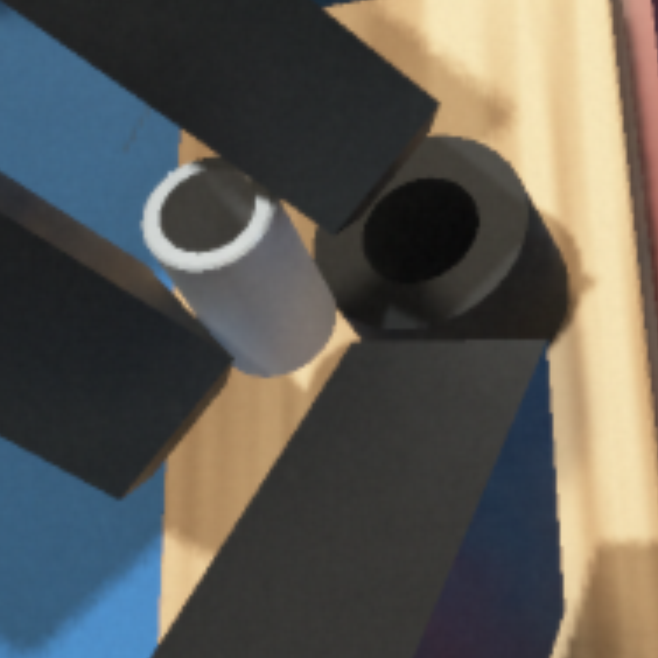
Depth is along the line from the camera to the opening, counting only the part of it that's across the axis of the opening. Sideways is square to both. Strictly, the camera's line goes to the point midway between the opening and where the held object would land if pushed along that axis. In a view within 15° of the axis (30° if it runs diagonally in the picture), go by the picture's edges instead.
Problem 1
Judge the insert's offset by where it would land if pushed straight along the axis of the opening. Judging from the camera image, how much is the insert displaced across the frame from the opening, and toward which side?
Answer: 12 mm toward the left
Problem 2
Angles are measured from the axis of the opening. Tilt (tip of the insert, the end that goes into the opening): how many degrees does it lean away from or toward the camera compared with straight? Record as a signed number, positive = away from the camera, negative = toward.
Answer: 4°
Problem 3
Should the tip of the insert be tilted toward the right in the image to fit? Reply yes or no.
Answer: yes
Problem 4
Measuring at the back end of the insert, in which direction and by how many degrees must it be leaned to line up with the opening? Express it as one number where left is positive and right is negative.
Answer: +4°
